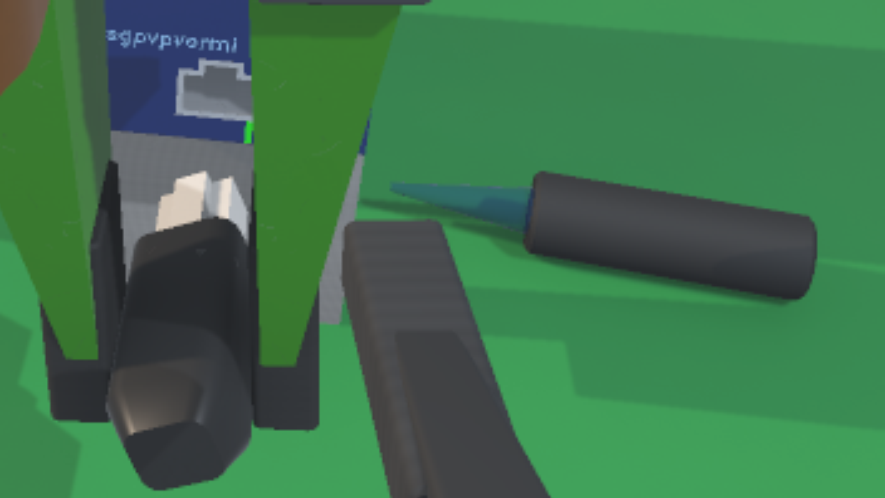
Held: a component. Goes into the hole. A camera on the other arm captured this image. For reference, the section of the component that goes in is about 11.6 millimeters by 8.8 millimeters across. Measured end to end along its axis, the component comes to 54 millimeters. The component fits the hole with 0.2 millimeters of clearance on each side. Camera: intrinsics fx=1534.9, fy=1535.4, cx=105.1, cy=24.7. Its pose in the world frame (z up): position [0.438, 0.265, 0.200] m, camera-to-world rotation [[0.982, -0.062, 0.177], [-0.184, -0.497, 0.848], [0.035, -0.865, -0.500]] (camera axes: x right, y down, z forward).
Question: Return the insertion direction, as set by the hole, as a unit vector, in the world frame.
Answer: [0.30, 0.95, 0.00]
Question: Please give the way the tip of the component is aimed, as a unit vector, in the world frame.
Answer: [0.31, 0.95, -0.02]
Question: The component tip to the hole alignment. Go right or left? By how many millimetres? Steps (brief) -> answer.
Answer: Tip at x=204, y=202, hole at x=218, y=95
Gap along the axis ≈ 28.3 mm
Pushed straight in, it lands at x=215, y=103
Its miss has a component of 2.0 px left
Scale that way ≈ 5.95 px/mm
Offset = 2.0 / 5.95 = 0.3 mm
So: 0.3 mm right
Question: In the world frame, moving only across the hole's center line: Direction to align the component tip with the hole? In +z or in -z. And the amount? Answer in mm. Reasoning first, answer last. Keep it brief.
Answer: Move right ≈ 0.3 mm, along [0.95, -0.30, -0.02]
Move away from the camera ≈ -1.7 mm, along [-0.02, 0.01, -1.00]
z: 0.3 × -0.02 + -1.7 × -1.0 = 1.7 mm
So: 1.7 mm +z
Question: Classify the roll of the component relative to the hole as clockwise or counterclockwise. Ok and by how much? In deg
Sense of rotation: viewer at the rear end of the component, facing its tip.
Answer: 25° counterclockwise
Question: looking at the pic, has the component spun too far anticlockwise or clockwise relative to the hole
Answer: anticlockwise
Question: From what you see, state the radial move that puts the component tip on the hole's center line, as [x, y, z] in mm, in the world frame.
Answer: [0.4, -0.1, 1.7]
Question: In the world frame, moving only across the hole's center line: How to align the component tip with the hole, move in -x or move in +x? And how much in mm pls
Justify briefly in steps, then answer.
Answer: Move right ≈ 0.3 mm, along [0.95, -0.30, -0.02]
Move away from the camera ≈ -1.7 mm, along [-0.02, 0.01, -1.00]
x: 0.3 × 0.95 + -1.7 × -0.02 = 0.3 mm
So: 0.3 mm +x
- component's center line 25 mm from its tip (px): x=191, y=306
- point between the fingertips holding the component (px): x=188, y=376
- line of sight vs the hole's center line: 32°
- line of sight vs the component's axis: 35°
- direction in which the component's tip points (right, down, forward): [0.12, -0.47, 0.87]
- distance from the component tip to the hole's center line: 1.8 mm
